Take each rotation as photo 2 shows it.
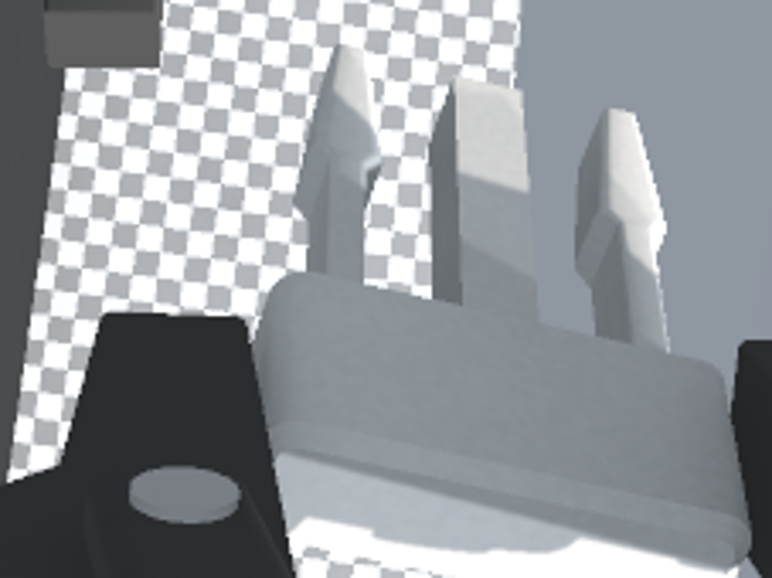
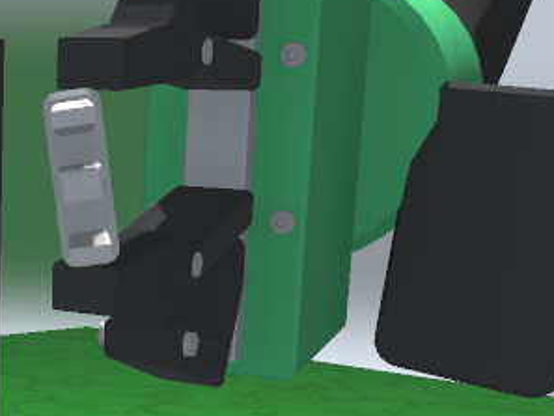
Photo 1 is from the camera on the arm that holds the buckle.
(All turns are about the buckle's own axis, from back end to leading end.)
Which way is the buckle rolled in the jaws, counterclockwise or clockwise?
counterclockwise
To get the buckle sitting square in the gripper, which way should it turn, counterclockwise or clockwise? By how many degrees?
clockwise, 9°
